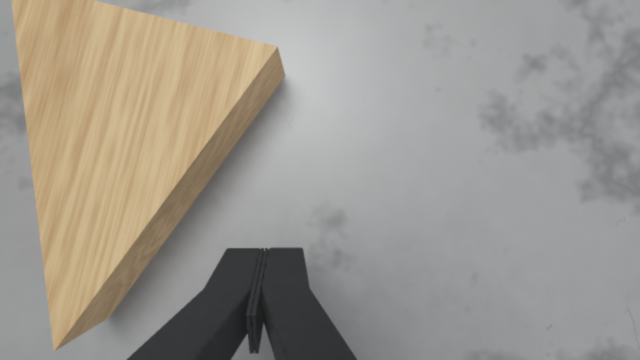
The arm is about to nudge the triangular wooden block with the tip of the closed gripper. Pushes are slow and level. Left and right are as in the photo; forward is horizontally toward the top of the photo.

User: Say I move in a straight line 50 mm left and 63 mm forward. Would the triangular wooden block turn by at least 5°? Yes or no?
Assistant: Yes

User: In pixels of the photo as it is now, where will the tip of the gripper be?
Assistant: [85, 39]

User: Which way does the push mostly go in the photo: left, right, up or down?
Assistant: up
